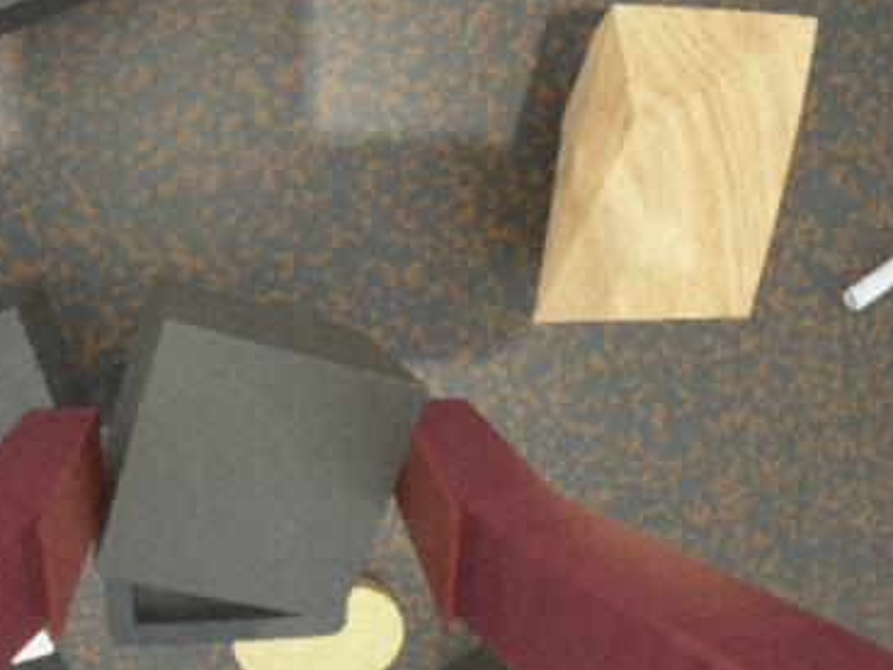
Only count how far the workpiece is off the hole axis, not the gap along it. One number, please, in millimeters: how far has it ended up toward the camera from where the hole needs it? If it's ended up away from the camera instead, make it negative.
+31.9 mm

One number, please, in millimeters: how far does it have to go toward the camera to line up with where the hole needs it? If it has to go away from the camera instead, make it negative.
-31.9 mm

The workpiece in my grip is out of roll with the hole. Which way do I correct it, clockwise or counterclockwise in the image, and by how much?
Counterclockwise, by 19°.

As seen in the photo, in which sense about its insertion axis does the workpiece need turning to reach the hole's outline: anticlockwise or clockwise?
anticlockwise

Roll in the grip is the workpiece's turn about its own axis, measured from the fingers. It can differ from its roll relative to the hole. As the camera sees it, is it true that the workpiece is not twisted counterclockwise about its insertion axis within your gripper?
Yes

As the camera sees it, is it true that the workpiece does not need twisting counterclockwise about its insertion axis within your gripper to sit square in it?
No

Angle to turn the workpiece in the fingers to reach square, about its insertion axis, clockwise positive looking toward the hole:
-19°

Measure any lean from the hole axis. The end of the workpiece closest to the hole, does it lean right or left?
It leans left.
